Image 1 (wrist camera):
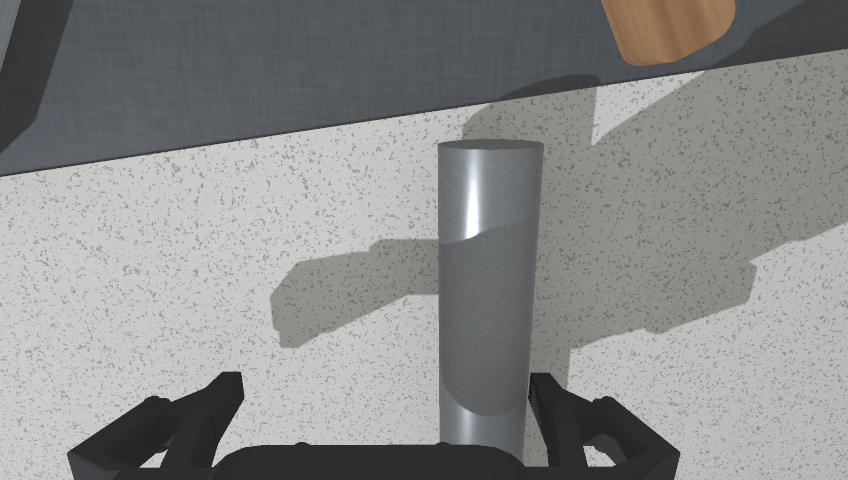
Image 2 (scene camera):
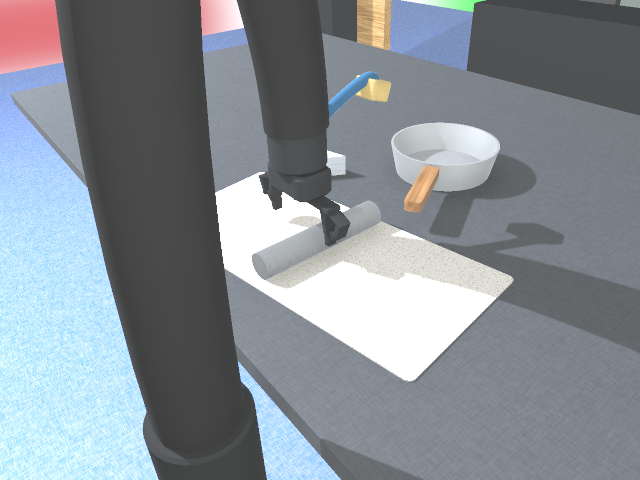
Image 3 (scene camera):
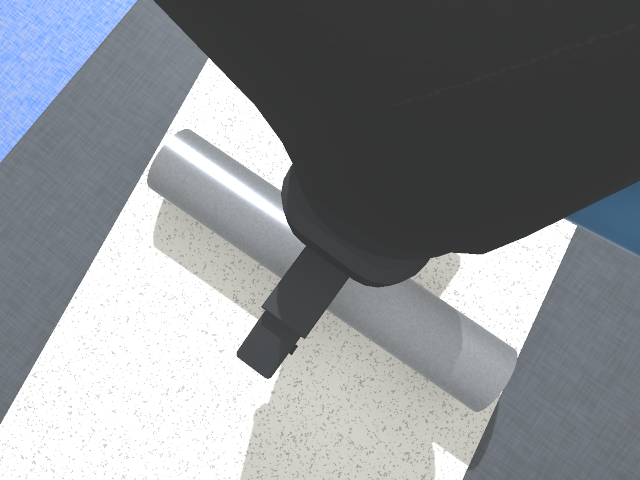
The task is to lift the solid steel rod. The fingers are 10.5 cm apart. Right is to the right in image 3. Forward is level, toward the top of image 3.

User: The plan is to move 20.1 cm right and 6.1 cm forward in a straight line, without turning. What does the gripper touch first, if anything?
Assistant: The solid steel rod
